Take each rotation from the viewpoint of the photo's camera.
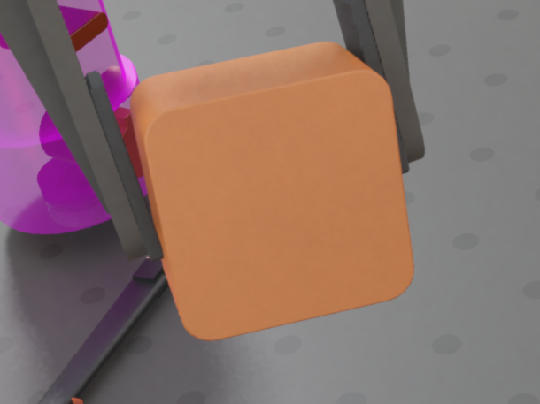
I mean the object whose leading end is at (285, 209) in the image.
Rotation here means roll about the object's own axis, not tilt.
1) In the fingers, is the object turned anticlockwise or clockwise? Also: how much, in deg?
clockwise, 7°
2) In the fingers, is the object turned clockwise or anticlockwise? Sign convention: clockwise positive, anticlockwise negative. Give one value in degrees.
+7
